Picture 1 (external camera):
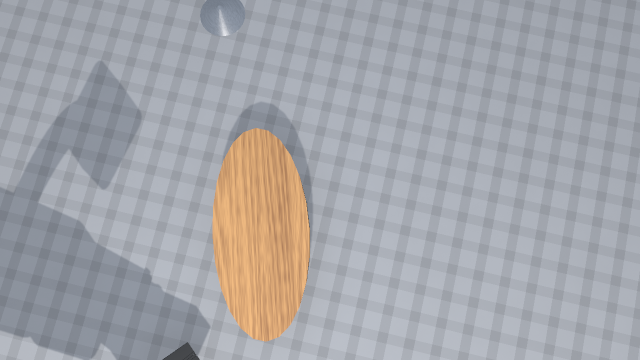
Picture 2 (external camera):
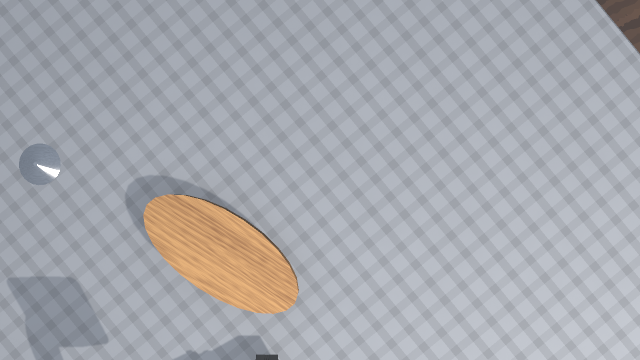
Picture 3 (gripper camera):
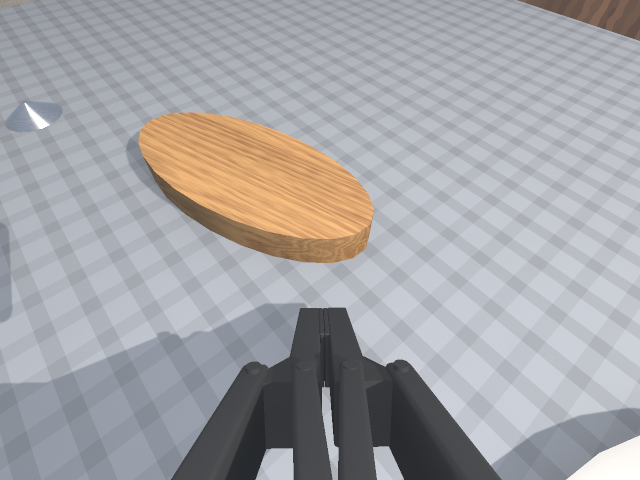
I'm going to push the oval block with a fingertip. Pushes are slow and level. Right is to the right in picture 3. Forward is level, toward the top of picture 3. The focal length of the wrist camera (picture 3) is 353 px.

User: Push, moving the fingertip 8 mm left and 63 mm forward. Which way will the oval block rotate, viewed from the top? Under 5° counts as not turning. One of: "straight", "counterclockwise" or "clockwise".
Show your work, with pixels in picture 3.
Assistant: The push goes from [323, 331] to [307, 222].
In picture 3, it goes mostly up.
The center of mass is at [248, 179].
The push's line passes right of the center of mass.
Pushing up, right of the center of mass, turns it counterclockwise.
Answer: counterclockwise
